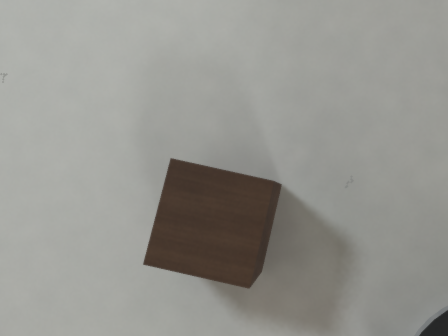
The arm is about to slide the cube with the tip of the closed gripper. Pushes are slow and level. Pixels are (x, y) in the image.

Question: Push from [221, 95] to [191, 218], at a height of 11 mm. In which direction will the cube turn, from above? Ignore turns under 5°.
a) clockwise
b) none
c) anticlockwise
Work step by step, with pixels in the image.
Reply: In the image, it goes mostly down.
The center of mass is at [220, 219].
The push's line passes left of the center of mass.
Pushing down, left of the center of mass, turns it counterclockwise.
Answer: c
